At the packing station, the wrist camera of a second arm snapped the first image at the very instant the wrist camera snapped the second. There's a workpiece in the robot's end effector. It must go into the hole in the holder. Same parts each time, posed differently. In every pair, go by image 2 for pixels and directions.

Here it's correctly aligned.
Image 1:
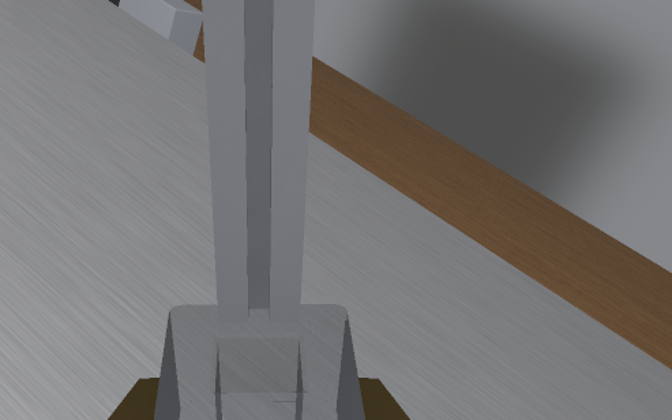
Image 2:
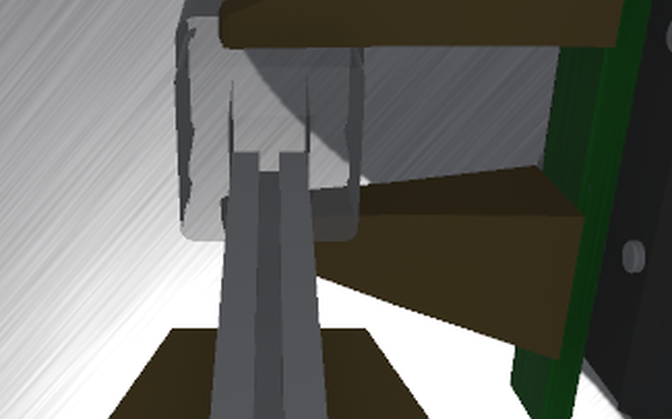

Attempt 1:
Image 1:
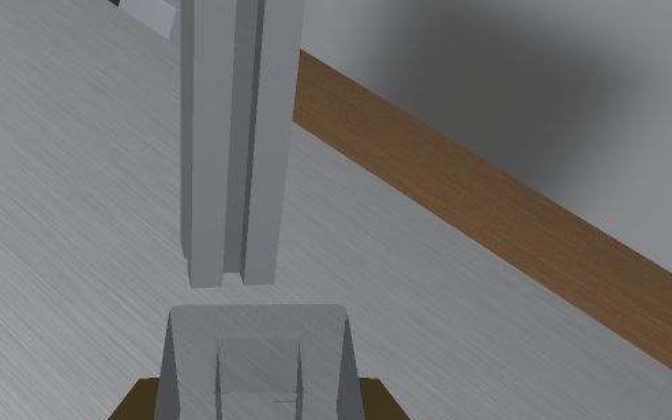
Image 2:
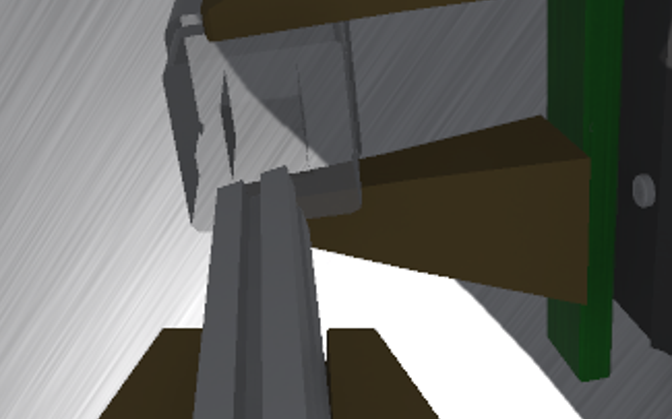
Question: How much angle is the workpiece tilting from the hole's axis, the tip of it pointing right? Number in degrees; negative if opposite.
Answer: -0.5
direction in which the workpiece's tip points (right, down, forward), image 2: [0.02, -0.46, 0.89]
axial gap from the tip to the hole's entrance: 15.2 mm

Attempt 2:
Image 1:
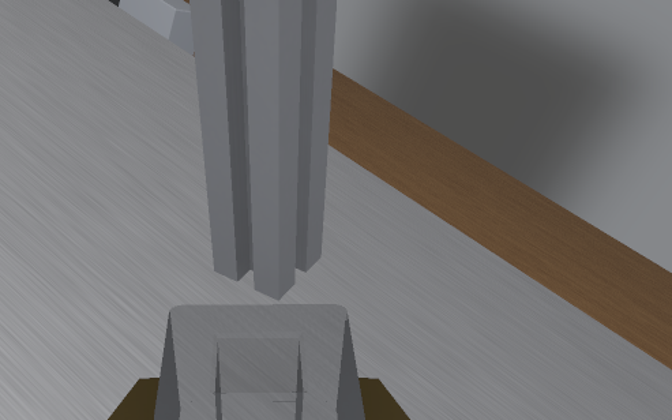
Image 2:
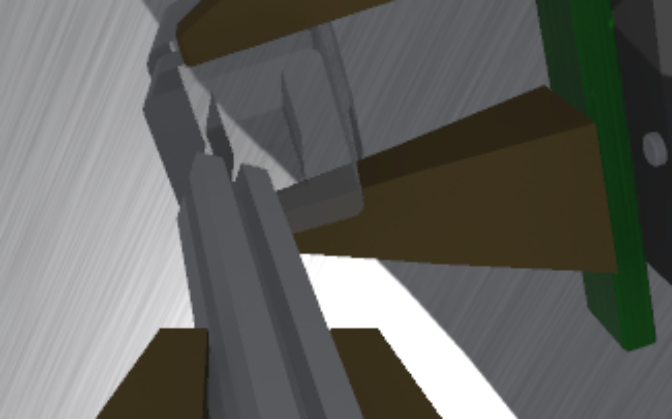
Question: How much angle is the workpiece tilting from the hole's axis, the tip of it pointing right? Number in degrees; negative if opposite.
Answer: -7.9
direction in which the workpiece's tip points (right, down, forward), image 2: [-0.11, -0.50, 0.86]
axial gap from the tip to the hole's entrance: 12.7 mm
